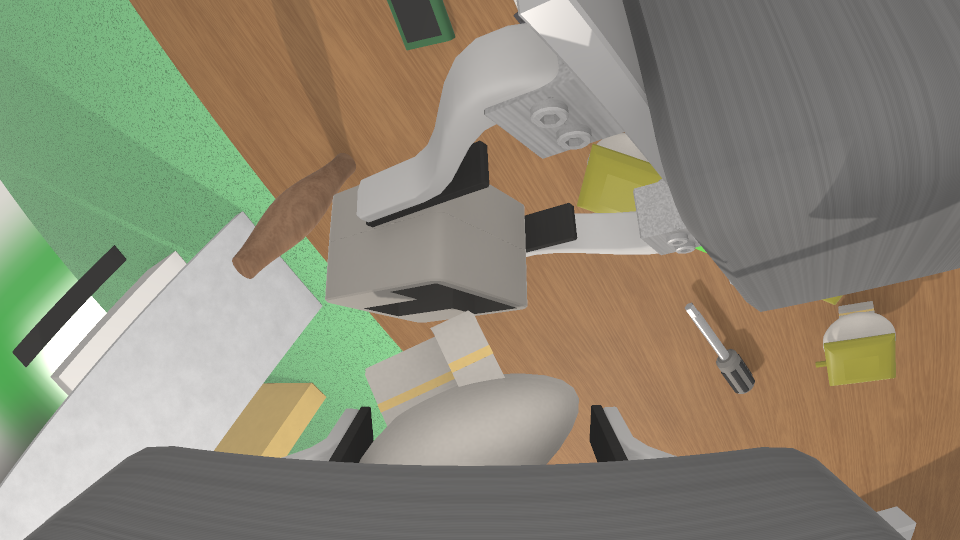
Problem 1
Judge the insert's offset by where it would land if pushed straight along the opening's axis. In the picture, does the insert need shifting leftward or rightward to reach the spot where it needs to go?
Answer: It needs shifting rightward.

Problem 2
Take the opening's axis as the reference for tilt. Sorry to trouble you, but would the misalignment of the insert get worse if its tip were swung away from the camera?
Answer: Yes

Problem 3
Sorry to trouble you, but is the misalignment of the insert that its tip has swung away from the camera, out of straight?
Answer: Yes

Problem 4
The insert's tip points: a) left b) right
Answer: a
